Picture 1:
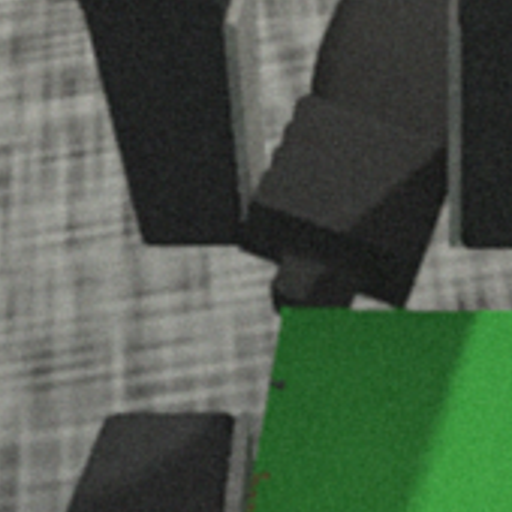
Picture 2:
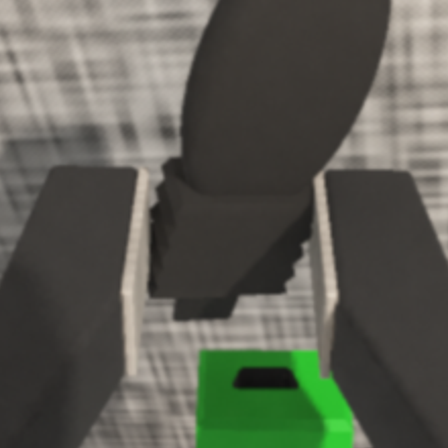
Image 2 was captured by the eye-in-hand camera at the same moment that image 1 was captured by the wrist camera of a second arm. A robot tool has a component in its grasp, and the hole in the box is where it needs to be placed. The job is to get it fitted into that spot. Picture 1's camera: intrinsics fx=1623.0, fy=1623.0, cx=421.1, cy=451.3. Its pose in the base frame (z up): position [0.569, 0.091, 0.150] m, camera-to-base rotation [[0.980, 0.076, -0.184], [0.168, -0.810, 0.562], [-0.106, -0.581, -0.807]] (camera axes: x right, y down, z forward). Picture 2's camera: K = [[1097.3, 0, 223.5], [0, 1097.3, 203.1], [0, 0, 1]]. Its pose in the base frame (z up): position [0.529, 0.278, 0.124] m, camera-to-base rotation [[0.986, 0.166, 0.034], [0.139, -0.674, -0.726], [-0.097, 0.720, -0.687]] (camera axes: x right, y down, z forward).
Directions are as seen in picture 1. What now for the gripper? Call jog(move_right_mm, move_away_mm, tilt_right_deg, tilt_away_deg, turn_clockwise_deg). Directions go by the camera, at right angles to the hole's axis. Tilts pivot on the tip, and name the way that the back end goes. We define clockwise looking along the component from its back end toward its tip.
jog(7.8, -1.7, -12, 14, 16)
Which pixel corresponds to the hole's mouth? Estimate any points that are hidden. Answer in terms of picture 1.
(391, 380)
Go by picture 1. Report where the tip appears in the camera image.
(304, 313)
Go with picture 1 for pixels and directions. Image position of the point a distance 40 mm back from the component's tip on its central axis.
(427, 22)
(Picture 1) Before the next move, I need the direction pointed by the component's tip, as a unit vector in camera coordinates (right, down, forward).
[-0.26, 0.78, -0.57]
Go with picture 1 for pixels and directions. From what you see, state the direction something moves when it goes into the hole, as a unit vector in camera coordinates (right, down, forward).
[-0.04, 0.66, -0.75]
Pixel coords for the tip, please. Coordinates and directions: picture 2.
(199, 310)
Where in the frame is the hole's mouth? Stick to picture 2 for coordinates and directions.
(265, 378)
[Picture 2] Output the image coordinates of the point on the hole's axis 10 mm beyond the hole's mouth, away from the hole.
(268, 312)
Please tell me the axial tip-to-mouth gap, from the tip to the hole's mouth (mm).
9.7 mm
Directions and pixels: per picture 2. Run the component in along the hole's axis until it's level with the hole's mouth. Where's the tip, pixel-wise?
(199, 373)
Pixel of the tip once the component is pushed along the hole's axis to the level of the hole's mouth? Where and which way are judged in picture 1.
(293, 385)
